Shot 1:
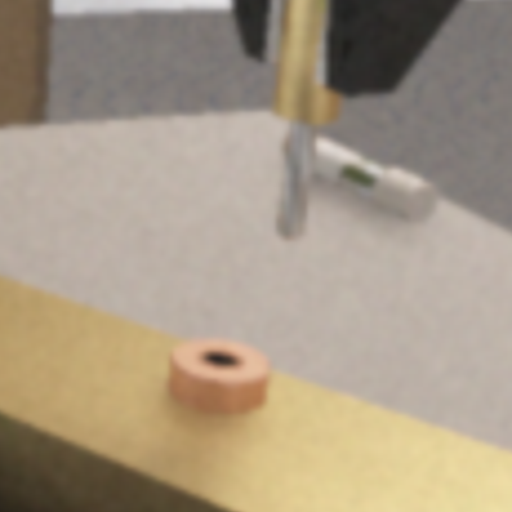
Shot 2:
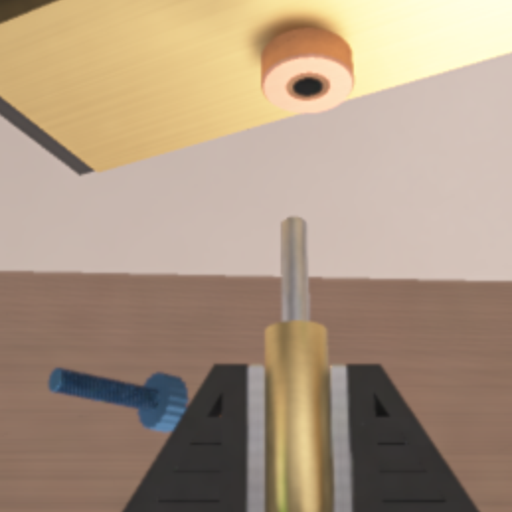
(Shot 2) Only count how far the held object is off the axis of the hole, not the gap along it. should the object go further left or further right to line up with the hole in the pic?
further right

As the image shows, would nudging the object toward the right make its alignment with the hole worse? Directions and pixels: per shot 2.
No

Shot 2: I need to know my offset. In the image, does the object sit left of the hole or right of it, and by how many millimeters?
Left of it, 3.0 mm

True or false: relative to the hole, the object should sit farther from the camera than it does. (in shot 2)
False

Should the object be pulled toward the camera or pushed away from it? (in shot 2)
pulled
